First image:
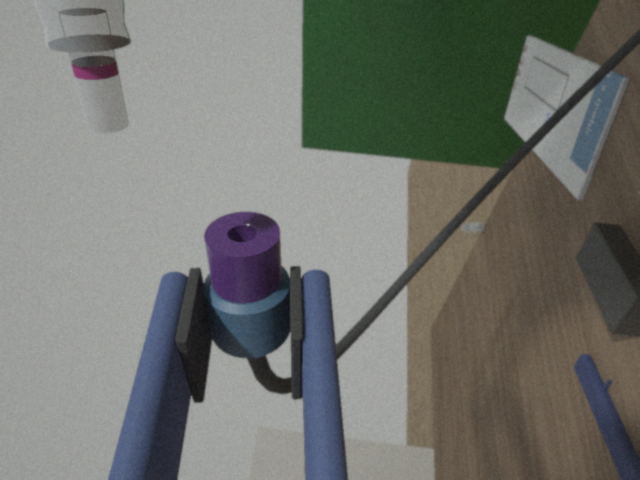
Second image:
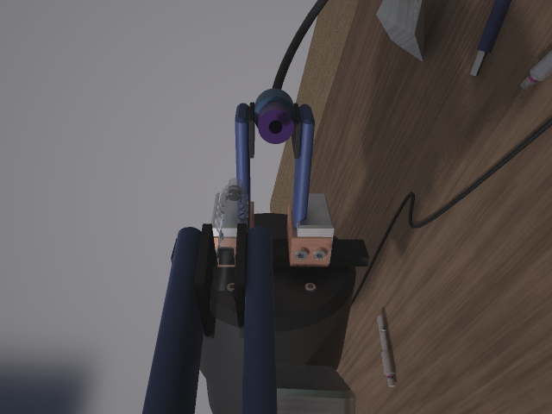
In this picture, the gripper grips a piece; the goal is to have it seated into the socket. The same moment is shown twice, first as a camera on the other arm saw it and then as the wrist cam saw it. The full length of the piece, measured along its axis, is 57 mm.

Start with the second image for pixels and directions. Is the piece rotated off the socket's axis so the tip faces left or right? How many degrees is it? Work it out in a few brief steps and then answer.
Tip at x=235, y=184
50 mm back along its center line: x=224, y=283
If it were straight, that would be at x=221, y=294
The difference has a component of 3.4 px right
At about 4.99 px/mm, that's 3.4 / 4.99 = 0.7 mm
Its rear end leans asin(0.7 / 50) = 1° that way, so its tip points left
Final answer: 1 degree left

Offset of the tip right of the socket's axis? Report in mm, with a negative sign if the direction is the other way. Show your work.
Tip at x=235, y=184, socket at x=275, y=127
Gap along the axis ≈ 23.6 mm
Pushed straight in, it lands at x=239, y=154
Its miss has a component of 36.0 px left
Scale that way ≈ 2.84 px/mm
Offset = 36.0 / 2.84 = 12.7 mm
Final answer: -12.7

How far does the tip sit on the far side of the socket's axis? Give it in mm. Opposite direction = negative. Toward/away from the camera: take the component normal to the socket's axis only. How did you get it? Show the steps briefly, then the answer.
The second image: tip at x=235, y=184, socket at x=275, y=127
The first image: tip at x=108, y=126, socket at x=242, y=232
Let g be the gap along the axis, d the offset away from the second image's camera, and s the offset to the right in the second image
s ≈ -12.7 mm
In the second image it looks 16.0 mm out along the axis: 0.32 g + 0.94 d + 0.13 s = 16.0
In the first image it looks 13.7 mm out along the axis: 0.8 g - 0.59 d - 0.09 s = 13.7
Solving: g = 23.6 mm, d = 10.7 mm
Final answer: +10.7

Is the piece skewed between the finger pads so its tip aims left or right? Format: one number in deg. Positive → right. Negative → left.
-1

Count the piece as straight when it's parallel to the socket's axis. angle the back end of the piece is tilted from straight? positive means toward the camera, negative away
+3°
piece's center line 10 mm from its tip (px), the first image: x=87, y=34
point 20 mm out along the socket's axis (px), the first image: x=231, y=118
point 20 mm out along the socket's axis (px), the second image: x=277, y=148
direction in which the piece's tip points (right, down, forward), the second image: [-0.05, -0.45, 0.89]
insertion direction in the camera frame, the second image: [-0.03, -0.50, 0.87]
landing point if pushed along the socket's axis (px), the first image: x=148, y=276
